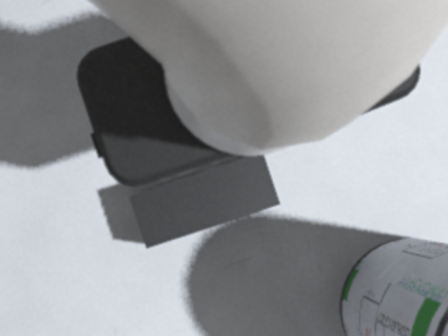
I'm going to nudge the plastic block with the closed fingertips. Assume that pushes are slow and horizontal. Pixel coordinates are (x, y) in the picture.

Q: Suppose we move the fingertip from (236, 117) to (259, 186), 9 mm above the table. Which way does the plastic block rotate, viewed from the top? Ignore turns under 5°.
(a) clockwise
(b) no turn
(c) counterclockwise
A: a
